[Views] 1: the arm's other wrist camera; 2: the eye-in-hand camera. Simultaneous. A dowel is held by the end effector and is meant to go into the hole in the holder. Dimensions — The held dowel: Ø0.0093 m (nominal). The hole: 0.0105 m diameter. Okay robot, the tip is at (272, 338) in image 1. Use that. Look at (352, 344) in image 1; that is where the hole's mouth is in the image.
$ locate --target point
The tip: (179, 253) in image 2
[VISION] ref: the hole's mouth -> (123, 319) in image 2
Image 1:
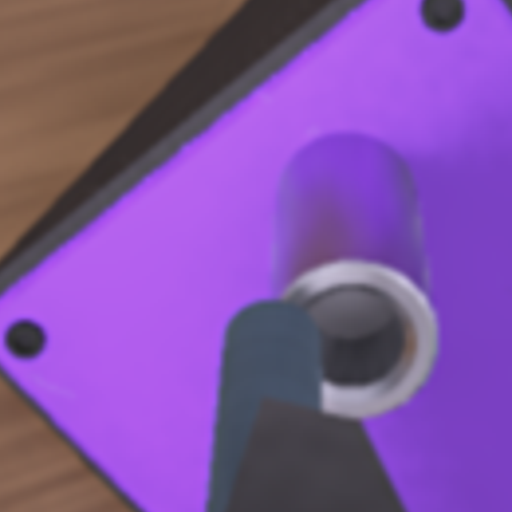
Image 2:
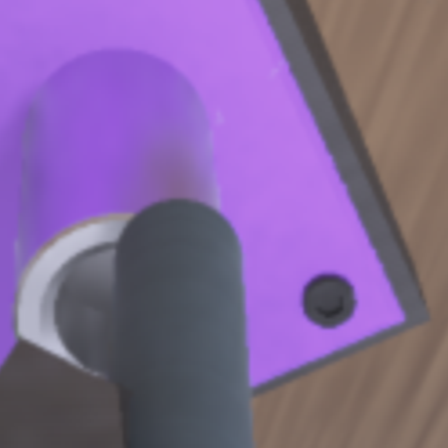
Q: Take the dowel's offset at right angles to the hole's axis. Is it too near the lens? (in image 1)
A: Yes

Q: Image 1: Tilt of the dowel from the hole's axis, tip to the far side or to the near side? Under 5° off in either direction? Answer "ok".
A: ok

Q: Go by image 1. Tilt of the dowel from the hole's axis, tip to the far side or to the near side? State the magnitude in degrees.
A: 2° to the near side
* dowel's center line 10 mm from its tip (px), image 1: (269, 387)
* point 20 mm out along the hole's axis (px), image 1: (355, 438)
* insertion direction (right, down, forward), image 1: [0.00, -0.49, 0.87]
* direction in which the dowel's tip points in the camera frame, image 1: [-0.01, -0.52, 0.85]
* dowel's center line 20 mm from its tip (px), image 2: (178, 363)
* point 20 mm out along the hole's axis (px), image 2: (126, 433)
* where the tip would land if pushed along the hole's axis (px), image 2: (177, 233)
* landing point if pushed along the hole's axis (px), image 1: (273, 321)
